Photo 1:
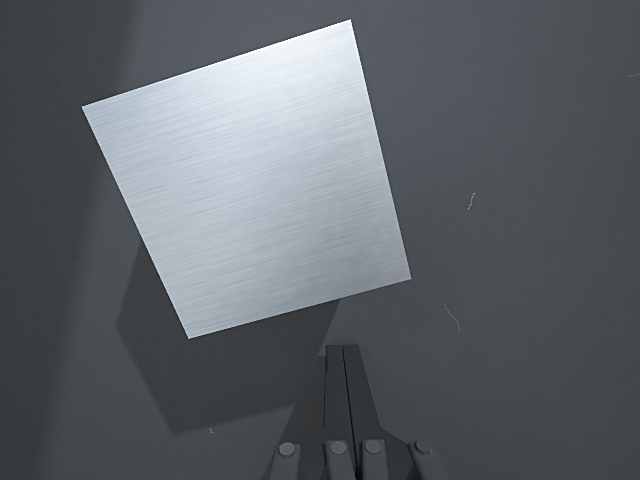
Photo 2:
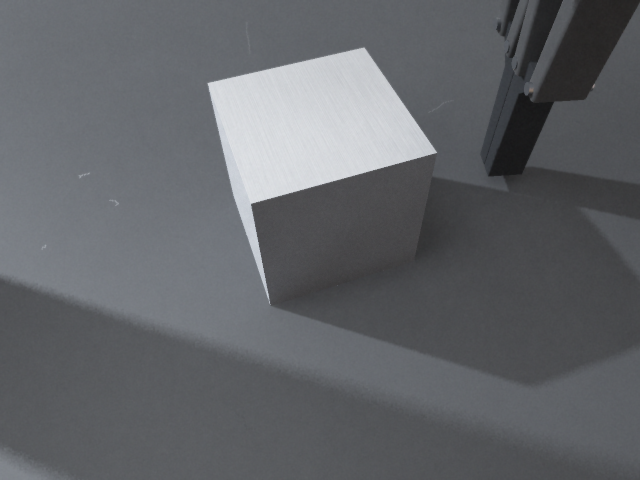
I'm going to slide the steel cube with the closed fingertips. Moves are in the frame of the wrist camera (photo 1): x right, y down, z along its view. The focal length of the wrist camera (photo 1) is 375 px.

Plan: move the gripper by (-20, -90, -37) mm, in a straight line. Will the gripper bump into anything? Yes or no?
Yes

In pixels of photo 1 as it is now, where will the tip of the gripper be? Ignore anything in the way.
(290, 135)
